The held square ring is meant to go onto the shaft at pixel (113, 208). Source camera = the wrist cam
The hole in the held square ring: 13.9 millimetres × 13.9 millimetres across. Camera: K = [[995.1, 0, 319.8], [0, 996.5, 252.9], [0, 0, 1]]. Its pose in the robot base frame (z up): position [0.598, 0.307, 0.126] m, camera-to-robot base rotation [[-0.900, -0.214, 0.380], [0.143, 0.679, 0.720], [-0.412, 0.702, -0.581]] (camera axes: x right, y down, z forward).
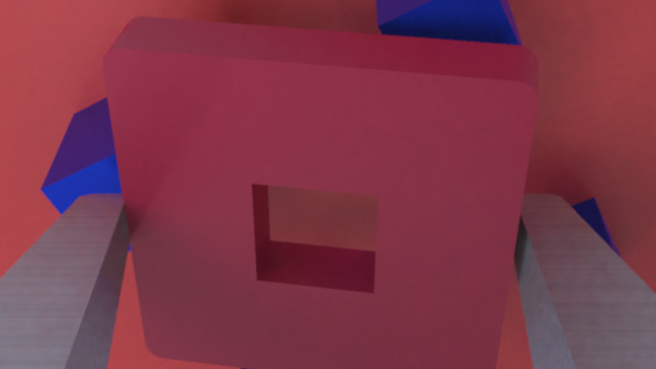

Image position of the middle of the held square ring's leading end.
(325, 200)
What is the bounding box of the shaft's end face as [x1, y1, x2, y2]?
[40, 147, 185, 263]
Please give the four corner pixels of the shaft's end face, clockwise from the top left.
(40, 189), (126, 147), (185, 226), (101, 263)
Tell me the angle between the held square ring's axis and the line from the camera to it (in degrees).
37 degrees
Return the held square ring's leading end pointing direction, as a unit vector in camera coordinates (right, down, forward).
[0.17, -0.62, 0.76]
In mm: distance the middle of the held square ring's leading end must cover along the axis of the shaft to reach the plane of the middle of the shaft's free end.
4.1 mm
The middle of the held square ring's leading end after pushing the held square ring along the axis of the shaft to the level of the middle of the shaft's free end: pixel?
(326, 181)
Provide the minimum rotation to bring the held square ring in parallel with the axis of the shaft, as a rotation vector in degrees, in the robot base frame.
[1, -9, -1]
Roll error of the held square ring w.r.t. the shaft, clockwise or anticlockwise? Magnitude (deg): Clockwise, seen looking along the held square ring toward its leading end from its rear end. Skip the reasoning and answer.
clockwise, 28 degrees
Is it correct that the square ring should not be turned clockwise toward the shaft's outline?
Yes
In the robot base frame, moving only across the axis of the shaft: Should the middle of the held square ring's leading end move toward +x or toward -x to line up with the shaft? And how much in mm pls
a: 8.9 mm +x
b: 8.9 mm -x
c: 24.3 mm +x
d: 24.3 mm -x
c
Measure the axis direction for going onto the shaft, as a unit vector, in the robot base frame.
[0.42, 0.17, -0.89]
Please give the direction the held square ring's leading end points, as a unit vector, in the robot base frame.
[0.27, 0.15, -0.95]
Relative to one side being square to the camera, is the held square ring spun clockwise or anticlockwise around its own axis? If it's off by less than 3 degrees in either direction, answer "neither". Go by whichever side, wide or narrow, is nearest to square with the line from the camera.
anticlockwise
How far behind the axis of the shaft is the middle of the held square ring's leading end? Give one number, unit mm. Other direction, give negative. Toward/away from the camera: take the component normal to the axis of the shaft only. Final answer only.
-9.7
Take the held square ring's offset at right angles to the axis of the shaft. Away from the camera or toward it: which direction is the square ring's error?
Toward the camera.
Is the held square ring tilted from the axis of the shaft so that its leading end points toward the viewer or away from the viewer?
toward
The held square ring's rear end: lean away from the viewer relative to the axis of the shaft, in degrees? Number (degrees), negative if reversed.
4
